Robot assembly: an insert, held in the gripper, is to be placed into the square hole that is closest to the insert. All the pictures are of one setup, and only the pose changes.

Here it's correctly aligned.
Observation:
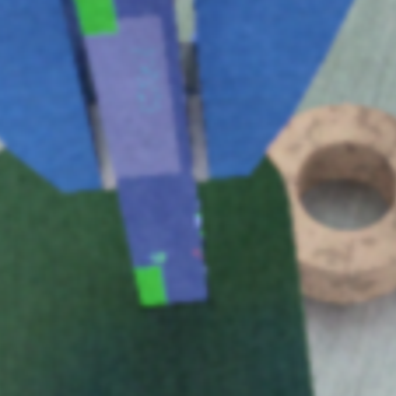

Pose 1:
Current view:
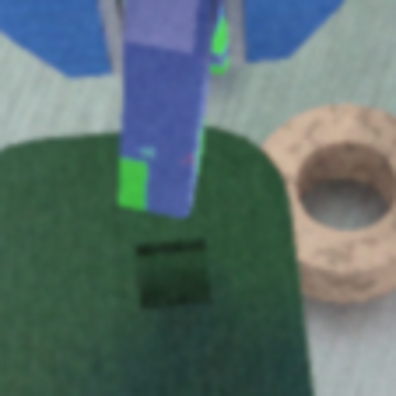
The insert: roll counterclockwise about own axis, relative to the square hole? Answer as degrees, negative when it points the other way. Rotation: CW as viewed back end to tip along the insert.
-15
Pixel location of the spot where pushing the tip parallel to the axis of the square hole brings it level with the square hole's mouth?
(168, 234)

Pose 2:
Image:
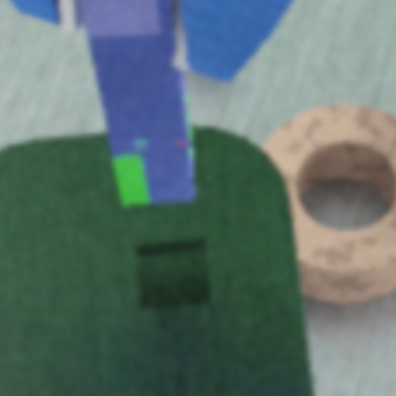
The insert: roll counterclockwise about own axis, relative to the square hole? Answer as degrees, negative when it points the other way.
-2
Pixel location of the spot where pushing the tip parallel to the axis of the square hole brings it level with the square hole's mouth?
(169, 247)

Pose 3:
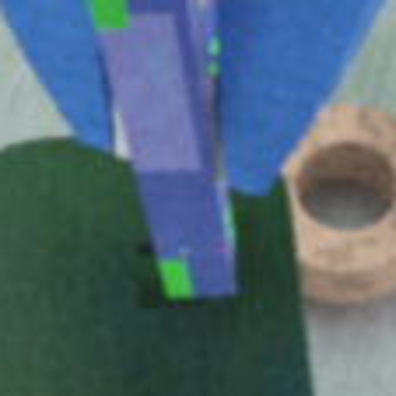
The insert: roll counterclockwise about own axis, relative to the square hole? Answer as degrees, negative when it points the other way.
-5
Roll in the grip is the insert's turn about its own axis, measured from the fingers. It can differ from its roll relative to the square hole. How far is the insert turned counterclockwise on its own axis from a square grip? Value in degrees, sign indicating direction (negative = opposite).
23
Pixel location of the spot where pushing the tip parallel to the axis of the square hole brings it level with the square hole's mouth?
(202, 274)

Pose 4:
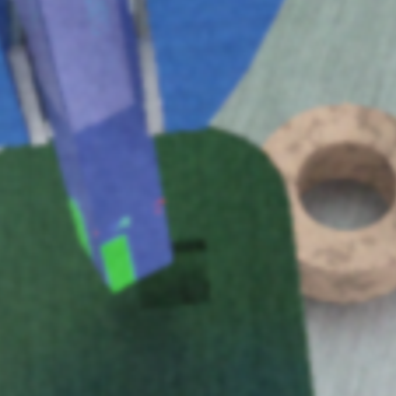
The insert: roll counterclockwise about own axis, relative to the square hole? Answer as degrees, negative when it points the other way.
25
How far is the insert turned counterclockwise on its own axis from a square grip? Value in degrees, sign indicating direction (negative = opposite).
25
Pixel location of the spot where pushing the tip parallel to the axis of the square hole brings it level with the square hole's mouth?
(134, 285)

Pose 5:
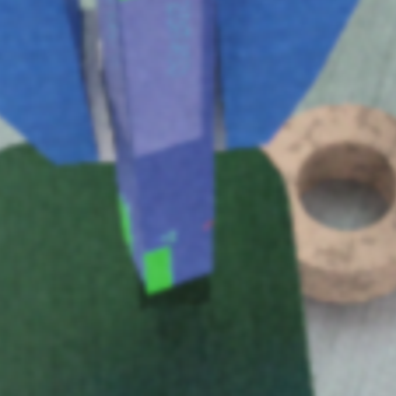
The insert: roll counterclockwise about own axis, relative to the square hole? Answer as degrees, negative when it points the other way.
16
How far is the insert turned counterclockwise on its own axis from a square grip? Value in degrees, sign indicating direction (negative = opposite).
16
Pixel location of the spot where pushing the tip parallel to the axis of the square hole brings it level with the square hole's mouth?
(174, 291)

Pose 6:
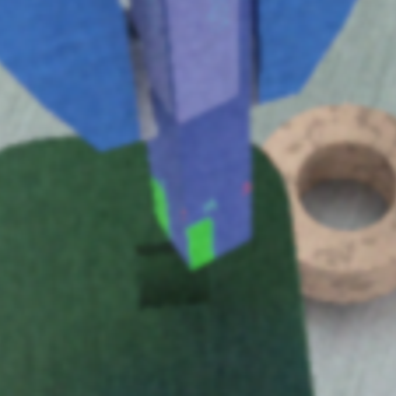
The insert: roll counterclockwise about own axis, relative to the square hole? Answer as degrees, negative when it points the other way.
26
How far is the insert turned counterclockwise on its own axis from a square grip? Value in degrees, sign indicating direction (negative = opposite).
12
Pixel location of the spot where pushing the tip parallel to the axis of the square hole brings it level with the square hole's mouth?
(207, 267)

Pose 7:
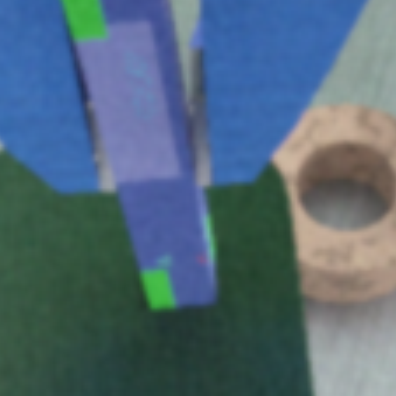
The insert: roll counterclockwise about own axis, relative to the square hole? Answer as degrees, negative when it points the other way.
-2
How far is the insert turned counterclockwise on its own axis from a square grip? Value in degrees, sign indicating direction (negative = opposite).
0
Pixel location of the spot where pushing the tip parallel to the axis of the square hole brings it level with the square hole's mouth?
(182, 277)
